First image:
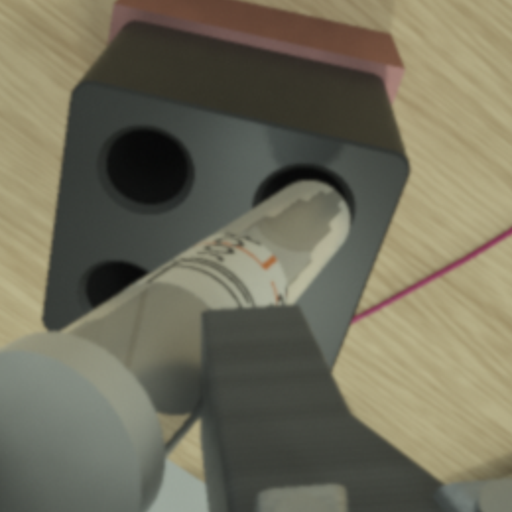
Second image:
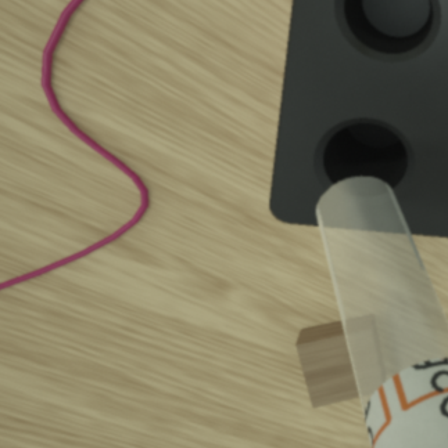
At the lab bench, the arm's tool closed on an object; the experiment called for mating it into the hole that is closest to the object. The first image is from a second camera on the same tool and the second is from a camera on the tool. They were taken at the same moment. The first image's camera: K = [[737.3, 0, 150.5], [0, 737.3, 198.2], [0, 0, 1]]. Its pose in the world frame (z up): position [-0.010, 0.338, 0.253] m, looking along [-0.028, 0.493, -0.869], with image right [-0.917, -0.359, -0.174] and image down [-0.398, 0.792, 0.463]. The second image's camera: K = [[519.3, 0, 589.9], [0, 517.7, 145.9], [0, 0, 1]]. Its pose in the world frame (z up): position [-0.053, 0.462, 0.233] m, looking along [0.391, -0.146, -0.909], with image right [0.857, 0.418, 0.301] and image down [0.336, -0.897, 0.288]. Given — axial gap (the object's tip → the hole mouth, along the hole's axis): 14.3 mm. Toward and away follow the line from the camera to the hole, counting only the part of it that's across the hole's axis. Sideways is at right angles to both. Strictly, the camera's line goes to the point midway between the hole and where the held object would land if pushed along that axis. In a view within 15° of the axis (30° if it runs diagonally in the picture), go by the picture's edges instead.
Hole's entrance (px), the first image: (303,209)
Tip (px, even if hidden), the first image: (310,218)
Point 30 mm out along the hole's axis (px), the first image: (303,278)
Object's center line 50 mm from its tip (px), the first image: (239,281)
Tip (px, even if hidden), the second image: (356,204)
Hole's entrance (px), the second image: (365,163)
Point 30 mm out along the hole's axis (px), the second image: (352,209)
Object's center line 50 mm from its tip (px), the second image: (414,378)
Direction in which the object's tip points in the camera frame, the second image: [-0.51, -0.52, 0.69]
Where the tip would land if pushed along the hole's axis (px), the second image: (362,182)
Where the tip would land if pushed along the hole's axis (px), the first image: (310,189)
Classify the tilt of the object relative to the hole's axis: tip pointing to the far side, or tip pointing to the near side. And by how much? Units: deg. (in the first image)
Far side, 17.5°
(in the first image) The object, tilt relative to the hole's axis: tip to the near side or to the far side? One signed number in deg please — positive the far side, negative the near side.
17.5
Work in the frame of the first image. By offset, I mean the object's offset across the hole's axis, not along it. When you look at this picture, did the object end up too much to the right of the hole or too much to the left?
right
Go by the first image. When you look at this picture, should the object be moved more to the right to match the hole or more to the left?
left
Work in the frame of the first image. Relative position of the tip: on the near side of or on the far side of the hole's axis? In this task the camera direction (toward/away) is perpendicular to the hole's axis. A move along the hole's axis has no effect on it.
Near side
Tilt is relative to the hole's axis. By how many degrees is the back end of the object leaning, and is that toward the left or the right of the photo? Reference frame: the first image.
13.2°, toward the left.
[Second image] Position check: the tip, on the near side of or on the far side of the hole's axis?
Far side
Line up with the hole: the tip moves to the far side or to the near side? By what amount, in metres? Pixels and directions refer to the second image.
Near side, 0.0055 m
